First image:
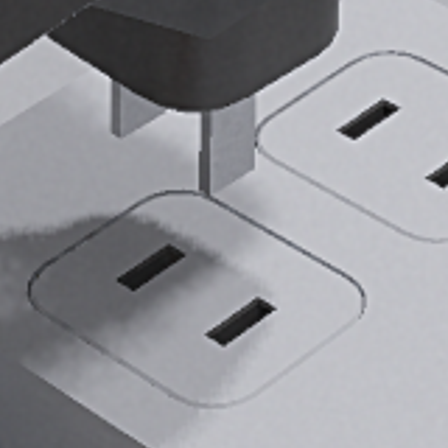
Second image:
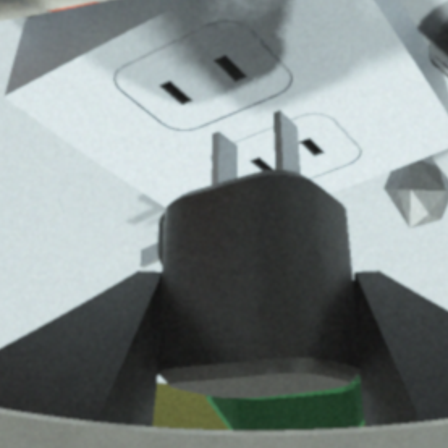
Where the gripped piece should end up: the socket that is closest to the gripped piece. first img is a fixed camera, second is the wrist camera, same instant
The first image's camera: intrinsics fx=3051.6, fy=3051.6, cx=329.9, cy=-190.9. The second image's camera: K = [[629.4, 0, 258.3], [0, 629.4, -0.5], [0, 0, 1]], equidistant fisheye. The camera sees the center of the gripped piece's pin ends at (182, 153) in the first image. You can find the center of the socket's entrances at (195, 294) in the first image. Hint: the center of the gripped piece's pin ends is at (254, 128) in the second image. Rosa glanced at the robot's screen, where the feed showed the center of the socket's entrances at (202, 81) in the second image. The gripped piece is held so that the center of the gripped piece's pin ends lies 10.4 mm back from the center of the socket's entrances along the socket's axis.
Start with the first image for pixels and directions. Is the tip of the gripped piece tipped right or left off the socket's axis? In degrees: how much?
left, 4°
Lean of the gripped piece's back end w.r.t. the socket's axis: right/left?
right
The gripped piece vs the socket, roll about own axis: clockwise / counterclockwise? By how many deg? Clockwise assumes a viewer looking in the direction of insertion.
0°
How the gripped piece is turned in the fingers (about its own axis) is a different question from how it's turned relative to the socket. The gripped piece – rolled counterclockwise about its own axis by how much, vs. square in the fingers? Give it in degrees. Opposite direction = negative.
31
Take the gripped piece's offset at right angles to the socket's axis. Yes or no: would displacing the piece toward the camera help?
Yes
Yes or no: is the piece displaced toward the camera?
No
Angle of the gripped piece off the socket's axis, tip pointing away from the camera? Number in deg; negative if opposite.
1
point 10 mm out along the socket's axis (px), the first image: (189, 215)
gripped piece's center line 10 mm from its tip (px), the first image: (183, 73)
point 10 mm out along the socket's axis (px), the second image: (202, 123)
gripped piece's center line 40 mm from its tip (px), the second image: (259, 348)
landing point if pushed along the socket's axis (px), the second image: (251, 84)
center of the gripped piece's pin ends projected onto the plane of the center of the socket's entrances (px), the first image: (188, 235)
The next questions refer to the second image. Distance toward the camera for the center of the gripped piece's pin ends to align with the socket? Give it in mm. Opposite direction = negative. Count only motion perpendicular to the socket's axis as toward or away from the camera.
1.2
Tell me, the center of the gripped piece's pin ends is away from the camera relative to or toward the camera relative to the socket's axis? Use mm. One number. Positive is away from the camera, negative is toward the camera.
1.2
